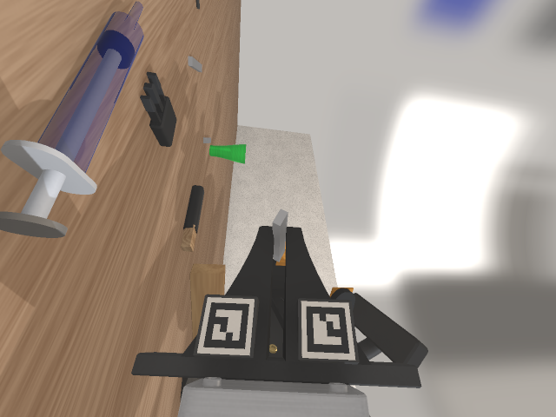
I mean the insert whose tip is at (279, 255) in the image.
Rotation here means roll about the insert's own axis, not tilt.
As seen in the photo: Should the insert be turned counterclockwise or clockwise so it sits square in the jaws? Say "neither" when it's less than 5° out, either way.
counterclockwise
